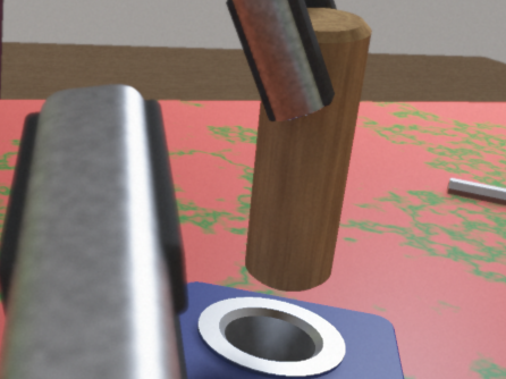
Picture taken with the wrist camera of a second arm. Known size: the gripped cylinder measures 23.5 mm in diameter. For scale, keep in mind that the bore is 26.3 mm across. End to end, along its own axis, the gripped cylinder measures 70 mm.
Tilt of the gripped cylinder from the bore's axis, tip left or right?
Right
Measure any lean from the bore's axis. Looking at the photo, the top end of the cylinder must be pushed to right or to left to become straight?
right
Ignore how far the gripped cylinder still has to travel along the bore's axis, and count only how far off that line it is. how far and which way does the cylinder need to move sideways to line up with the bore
1 mm left
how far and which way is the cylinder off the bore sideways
1 mm right
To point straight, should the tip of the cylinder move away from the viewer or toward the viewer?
toward
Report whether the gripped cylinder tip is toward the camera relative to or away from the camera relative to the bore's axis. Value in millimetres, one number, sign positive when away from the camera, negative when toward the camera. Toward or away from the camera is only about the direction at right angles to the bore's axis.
0
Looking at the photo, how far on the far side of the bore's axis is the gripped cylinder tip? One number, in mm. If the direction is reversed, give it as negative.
0
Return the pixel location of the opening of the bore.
(270,333)
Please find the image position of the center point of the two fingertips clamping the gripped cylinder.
(312,86)
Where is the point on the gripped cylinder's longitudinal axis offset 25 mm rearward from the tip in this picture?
(297,191)
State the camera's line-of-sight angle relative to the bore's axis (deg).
60.6
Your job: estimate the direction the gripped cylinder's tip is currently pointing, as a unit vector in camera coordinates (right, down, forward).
[0.01, 0.85, 0.53]
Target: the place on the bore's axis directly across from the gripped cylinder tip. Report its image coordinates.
(284,270)
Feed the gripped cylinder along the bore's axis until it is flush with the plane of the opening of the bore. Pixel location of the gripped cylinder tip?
(273,333)
